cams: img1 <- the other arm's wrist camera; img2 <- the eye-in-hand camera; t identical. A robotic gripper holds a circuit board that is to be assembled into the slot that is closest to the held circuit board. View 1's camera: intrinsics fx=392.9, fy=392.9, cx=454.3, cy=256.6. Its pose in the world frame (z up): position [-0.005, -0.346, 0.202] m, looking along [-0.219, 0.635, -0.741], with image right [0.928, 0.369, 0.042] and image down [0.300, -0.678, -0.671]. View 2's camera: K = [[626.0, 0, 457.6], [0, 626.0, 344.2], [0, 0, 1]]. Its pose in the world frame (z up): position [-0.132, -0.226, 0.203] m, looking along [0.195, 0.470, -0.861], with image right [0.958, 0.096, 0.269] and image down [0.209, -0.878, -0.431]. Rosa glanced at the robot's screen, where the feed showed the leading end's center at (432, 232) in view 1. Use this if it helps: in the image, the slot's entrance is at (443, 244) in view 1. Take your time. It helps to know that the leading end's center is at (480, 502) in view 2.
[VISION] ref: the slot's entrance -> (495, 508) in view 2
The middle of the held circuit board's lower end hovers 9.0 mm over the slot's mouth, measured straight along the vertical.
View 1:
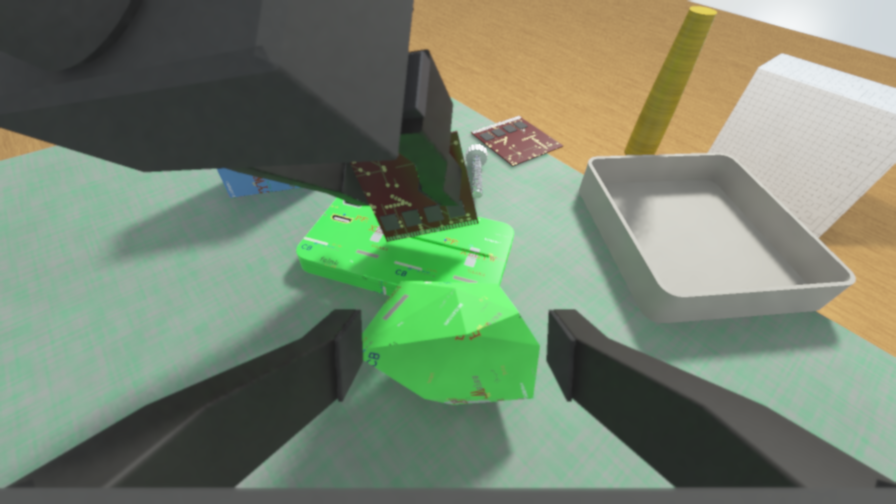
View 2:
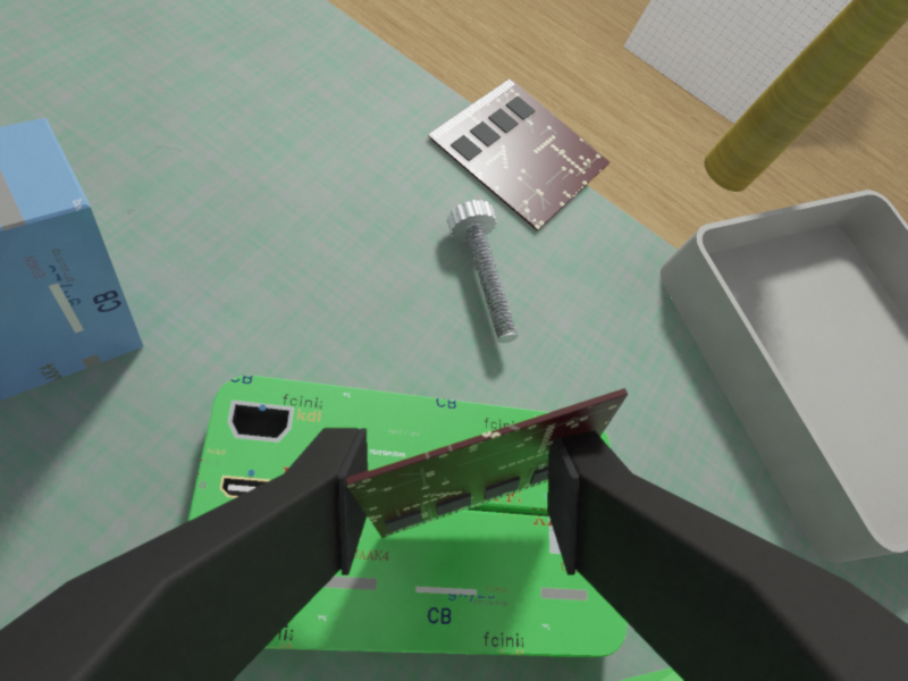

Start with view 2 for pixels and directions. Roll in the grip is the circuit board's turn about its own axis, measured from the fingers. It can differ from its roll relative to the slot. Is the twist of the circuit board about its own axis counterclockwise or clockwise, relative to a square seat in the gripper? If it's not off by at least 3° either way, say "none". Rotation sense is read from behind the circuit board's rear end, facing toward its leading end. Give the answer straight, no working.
Counterclockwise
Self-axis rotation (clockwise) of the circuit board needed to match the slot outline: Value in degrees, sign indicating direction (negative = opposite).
+20
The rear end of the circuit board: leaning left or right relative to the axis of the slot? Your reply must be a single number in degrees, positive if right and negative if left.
-16
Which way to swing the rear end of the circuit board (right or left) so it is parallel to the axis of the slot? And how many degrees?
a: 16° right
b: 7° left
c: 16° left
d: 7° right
a
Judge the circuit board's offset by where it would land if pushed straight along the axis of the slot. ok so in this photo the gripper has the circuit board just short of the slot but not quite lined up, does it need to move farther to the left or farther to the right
farther to the right
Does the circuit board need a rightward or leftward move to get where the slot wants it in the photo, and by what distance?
Rightward, 7 mm
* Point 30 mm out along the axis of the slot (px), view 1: (444, 210)
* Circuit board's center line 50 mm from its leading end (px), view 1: (409, 166)
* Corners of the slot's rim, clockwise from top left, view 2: (399, 497), (583, 513), (583, 519), (399, 504)
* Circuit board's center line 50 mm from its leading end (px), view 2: (488, 454)
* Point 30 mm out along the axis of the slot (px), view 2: (530, 486)
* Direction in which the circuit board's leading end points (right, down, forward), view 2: [0.00, 0.44, 0.90]
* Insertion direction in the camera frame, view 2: [-0.27, 0.43, 0.86]
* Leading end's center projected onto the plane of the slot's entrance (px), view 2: (472, 508)
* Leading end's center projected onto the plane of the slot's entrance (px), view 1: (432, 242)
